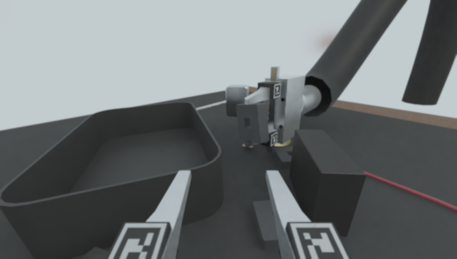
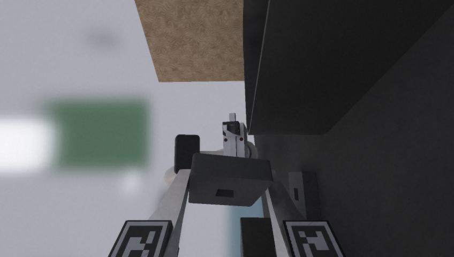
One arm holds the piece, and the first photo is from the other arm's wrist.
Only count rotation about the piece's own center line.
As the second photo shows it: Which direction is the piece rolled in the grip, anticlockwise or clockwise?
Clockwise
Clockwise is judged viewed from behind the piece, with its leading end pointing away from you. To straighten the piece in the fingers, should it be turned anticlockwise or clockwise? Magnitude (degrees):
Anticlockwise, 11°
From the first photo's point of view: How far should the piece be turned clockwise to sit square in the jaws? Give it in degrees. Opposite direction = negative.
11
